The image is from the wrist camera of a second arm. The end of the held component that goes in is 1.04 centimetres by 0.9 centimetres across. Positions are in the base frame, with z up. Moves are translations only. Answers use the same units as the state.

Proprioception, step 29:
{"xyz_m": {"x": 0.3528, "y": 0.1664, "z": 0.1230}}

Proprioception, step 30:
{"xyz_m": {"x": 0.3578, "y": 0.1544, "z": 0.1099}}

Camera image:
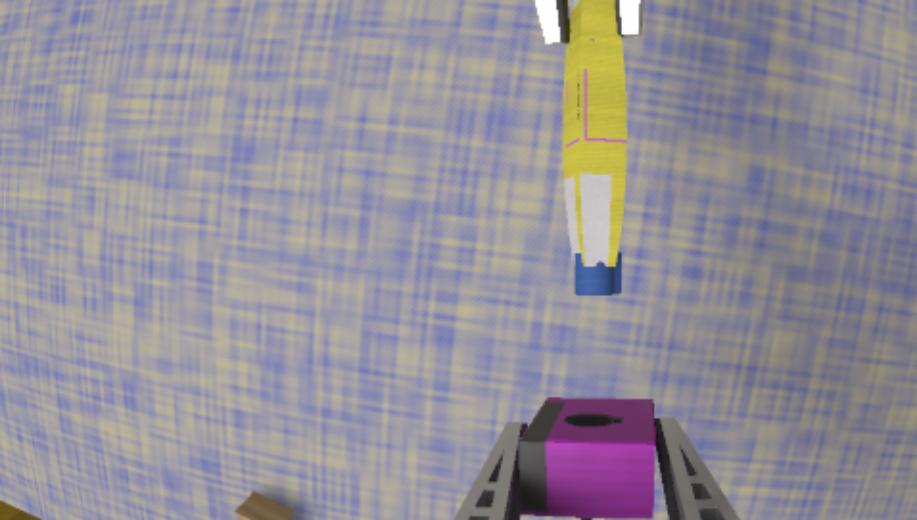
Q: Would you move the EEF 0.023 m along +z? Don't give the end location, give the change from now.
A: {"x": 0.0000, "y": 0.0000, "z": 0.0230}

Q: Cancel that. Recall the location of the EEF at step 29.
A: {"x": 0.3528, "y": 0.1664, "z": 0.1230}
